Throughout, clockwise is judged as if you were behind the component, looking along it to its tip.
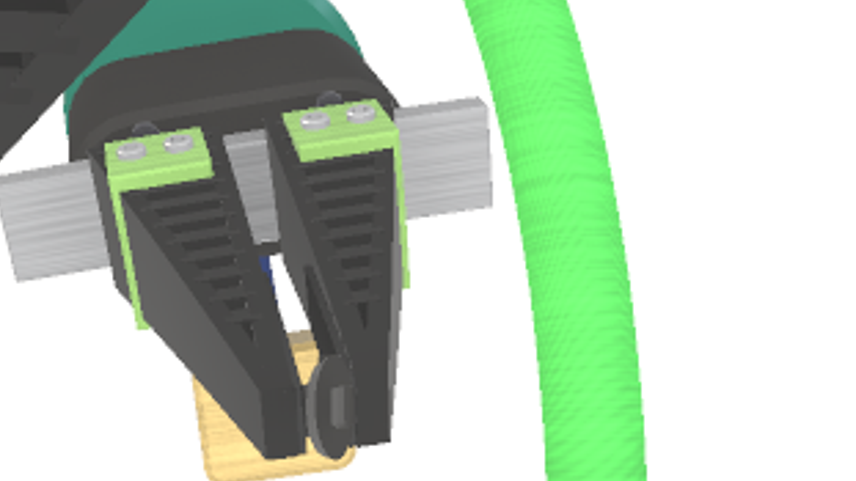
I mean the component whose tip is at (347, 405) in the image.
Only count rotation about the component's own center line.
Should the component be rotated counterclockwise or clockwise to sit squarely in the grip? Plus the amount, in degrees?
6.9° clockwise
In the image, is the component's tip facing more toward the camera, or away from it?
Toward
